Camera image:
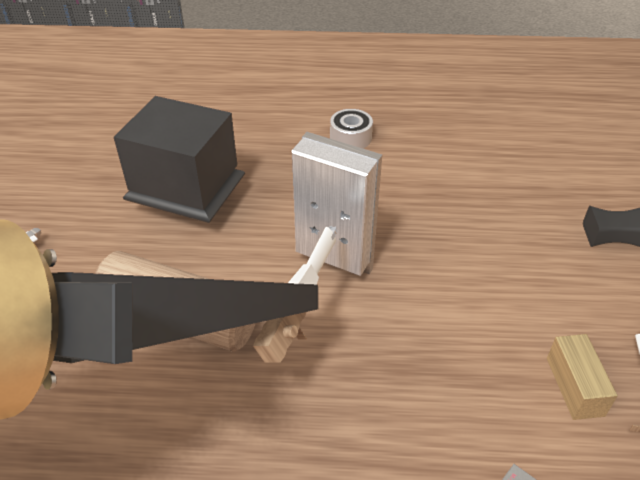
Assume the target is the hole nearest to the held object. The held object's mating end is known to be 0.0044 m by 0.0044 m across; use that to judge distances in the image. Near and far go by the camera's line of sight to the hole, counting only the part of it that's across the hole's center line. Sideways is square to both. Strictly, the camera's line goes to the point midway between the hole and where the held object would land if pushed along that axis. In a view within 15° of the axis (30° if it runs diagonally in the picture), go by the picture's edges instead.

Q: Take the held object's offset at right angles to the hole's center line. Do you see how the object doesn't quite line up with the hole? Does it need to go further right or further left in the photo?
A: It needs to go further right.
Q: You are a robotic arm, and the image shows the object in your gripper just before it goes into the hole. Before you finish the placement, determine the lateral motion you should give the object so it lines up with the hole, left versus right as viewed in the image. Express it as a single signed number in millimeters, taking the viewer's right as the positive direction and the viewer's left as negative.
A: +1 mm
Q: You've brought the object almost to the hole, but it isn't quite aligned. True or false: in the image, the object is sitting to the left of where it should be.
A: True
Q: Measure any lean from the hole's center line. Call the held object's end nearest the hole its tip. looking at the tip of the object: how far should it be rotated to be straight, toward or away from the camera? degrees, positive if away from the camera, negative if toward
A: -3°
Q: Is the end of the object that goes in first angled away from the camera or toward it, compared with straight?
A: away
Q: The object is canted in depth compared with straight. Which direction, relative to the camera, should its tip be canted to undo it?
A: Toward the camera
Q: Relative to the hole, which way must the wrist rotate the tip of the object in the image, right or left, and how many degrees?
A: Right, 6 degrees
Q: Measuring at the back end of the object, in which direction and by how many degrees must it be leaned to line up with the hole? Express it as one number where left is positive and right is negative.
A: +6°
